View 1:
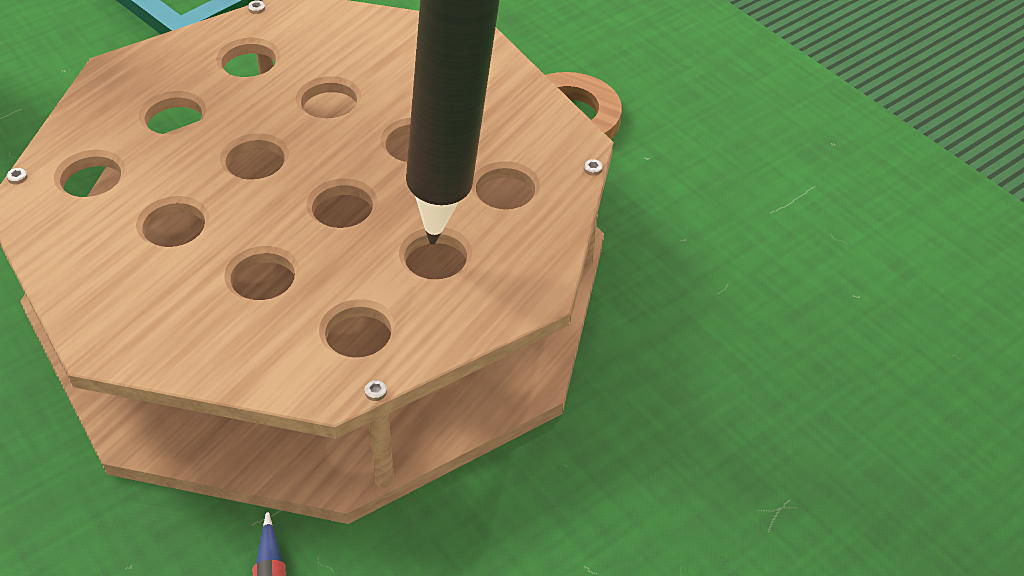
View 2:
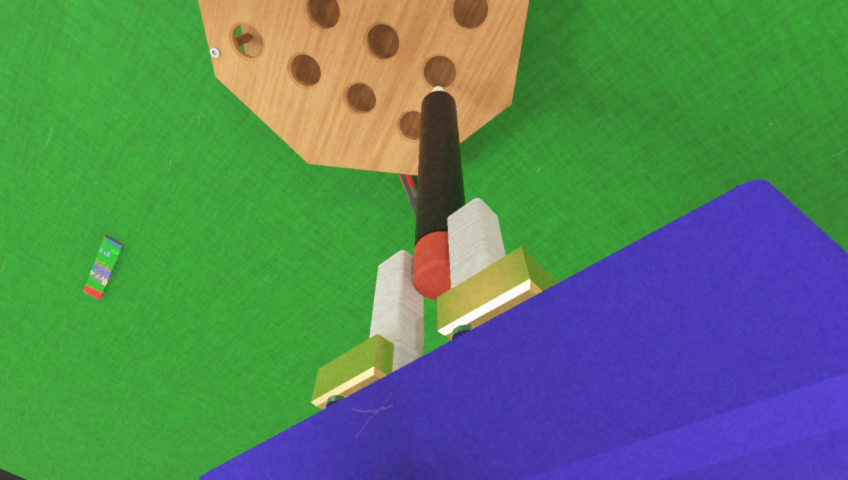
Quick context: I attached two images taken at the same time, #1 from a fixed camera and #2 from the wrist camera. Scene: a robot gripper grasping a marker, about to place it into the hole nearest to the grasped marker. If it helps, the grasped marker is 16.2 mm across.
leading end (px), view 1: [432, 242]
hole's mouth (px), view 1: [435, 252]
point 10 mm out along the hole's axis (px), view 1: [434, 226]
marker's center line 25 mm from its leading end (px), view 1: [439, 179]
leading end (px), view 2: [438, 85]
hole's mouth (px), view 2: [439, 73]
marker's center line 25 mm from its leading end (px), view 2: [438, 107]
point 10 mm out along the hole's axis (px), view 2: [437, 79]
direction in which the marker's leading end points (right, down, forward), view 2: [0.01, -0.66, 0.75]
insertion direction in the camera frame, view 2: [0.13, -0.58, 0.80]
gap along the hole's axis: 0.8 cm
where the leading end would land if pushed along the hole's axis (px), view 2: [439, 81]
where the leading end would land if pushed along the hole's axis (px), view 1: [433, 263]
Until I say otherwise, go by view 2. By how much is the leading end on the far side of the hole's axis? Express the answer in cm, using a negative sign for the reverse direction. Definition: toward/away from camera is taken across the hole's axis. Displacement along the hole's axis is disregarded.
+0.4
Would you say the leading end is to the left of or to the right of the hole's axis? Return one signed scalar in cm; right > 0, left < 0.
+0.1
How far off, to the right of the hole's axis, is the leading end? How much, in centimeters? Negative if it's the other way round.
+0.1
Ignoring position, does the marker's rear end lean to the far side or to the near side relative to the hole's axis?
far side
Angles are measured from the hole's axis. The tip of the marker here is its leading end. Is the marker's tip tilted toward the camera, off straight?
Yes.
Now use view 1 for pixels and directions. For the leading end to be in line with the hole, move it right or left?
right
